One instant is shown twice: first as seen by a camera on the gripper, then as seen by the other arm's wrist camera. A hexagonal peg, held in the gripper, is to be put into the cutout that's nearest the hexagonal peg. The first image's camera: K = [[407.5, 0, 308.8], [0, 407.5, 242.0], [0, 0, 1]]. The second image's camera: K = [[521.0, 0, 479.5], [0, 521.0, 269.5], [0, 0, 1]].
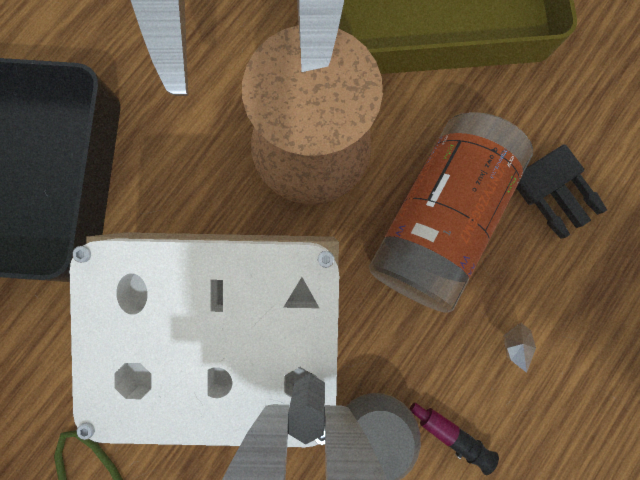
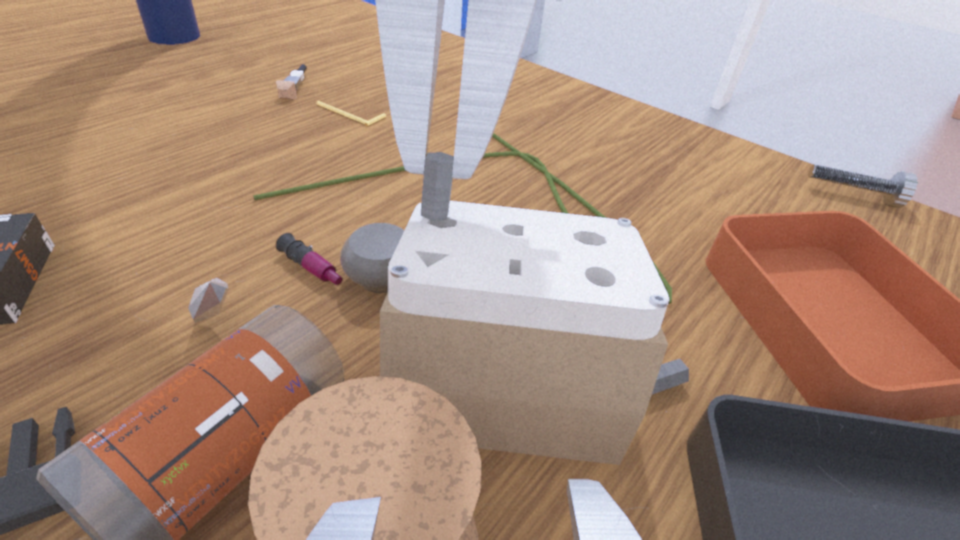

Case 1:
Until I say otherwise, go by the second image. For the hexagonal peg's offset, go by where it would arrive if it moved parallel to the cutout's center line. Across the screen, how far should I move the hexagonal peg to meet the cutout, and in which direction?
3.9 mm to the right

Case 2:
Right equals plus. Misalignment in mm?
-3.9 mm

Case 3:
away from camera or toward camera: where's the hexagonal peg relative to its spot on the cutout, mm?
away from camera, 1.6 mm

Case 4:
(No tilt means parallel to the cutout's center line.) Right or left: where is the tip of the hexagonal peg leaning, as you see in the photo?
left
